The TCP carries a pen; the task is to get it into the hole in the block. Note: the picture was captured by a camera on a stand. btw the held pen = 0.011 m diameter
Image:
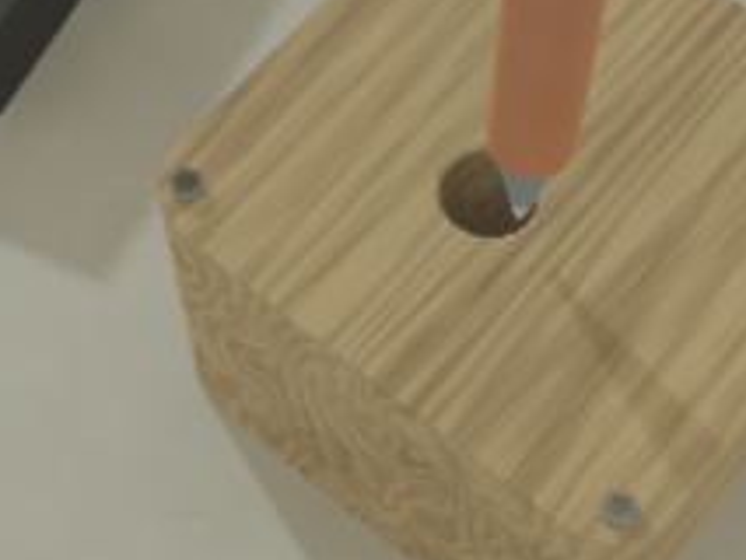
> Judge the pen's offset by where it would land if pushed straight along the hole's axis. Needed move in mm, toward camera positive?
-4.8 mm
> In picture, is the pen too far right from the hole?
Yes
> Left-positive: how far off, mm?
-4.2 mm
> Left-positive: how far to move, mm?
4.2 mm
